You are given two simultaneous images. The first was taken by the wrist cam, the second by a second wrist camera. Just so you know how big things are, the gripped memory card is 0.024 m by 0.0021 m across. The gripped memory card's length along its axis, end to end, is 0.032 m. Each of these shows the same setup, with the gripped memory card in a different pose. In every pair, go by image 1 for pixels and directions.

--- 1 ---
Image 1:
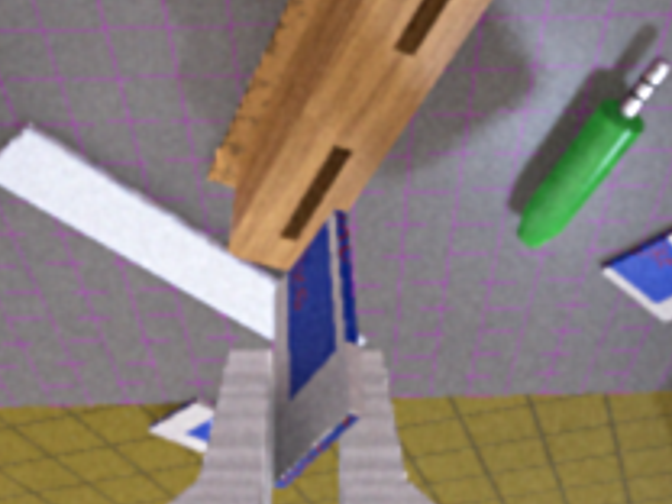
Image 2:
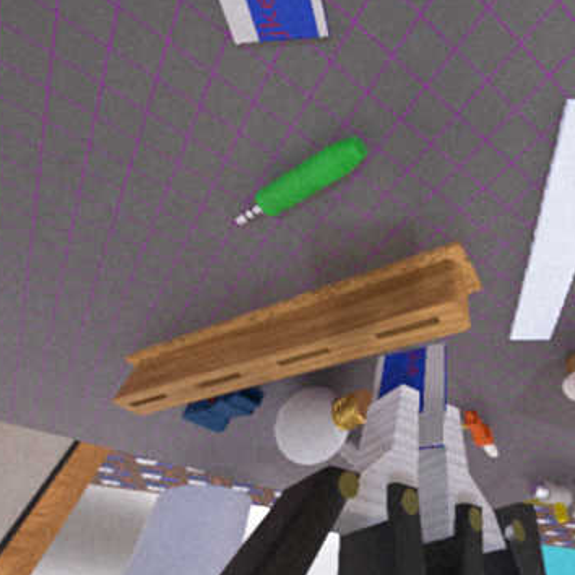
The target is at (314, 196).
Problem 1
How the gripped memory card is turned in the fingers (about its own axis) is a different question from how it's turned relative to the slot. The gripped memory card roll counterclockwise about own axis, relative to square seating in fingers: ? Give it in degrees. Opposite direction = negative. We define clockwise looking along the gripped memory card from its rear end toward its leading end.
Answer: -26

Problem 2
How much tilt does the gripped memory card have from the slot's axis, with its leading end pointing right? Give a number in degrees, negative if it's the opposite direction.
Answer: -2

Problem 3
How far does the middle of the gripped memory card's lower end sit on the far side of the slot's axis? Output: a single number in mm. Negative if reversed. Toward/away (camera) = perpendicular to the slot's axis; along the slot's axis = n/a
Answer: 2.4
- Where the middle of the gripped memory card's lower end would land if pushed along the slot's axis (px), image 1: (308, 205)

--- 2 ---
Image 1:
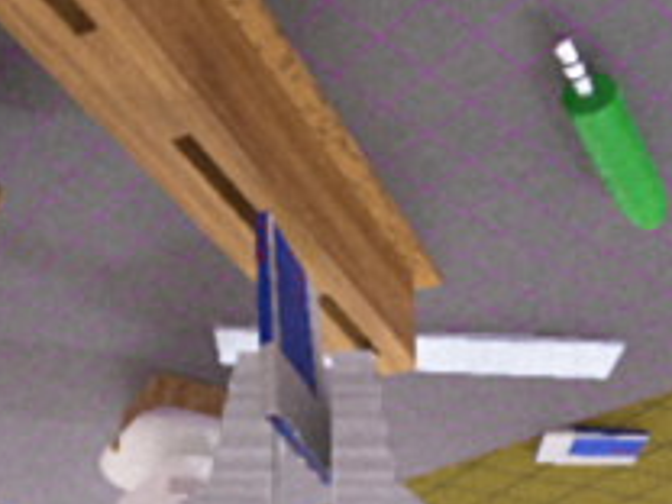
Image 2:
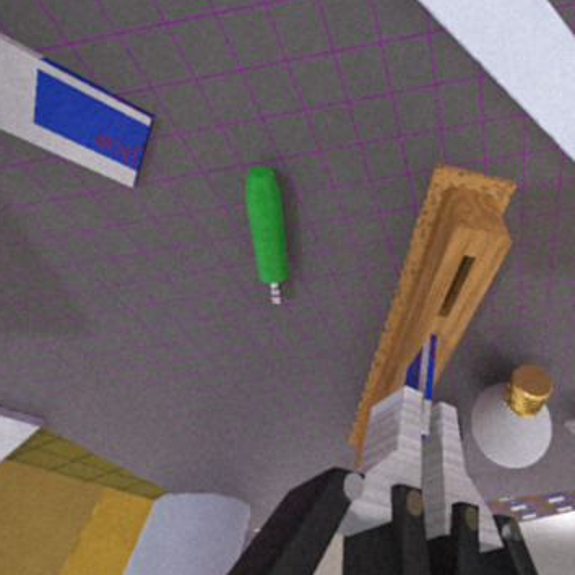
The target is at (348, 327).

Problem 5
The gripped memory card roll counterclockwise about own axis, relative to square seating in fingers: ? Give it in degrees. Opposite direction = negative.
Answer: 19

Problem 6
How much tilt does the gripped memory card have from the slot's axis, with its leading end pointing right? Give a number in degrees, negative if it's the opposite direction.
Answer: -8

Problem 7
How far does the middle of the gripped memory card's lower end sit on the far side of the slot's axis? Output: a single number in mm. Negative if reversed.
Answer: -28.1
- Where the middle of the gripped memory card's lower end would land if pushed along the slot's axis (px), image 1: (289, 240)

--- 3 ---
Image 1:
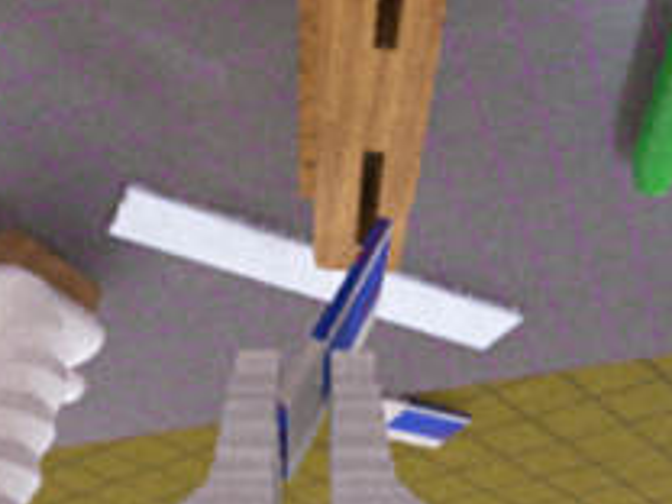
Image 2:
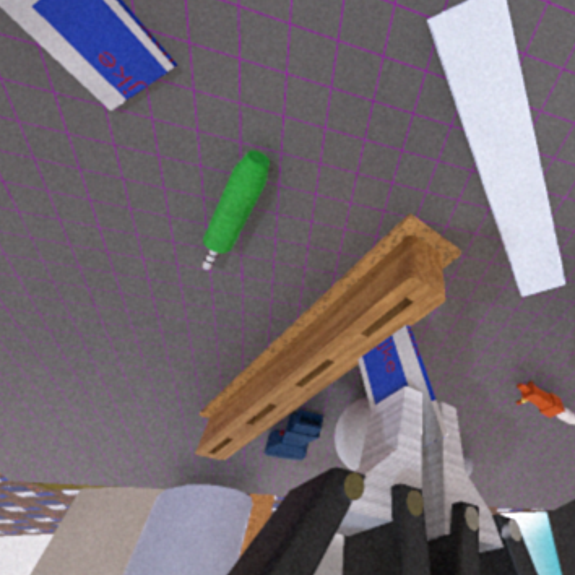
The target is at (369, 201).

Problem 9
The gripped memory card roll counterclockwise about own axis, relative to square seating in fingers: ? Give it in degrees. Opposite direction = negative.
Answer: -2

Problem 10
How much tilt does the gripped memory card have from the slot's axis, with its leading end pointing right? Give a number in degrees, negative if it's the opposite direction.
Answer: 25

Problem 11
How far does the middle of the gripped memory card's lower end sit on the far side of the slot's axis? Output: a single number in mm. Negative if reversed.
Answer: 1.7
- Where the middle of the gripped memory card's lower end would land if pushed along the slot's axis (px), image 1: (379, 207)
